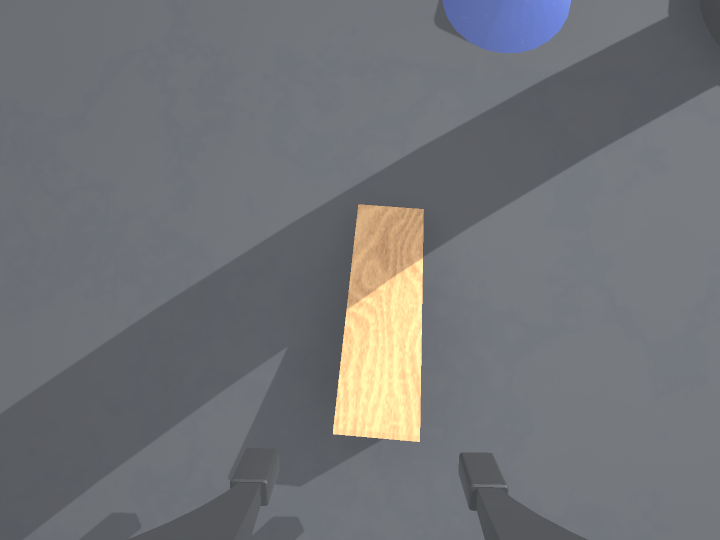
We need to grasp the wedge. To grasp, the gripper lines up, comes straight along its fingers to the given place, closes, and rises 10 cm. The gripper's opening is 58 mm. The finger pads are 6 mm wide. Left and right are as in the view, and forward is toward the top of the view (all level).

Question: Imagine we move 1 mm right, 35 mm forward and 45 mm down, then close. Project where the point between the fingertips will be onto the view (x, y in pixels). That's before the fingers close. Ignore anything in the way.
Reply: (369, 351)

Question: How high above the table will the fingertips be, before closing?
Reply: 17 mm

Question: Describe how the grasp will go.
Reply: It's held firmly, and lifts cleanly.
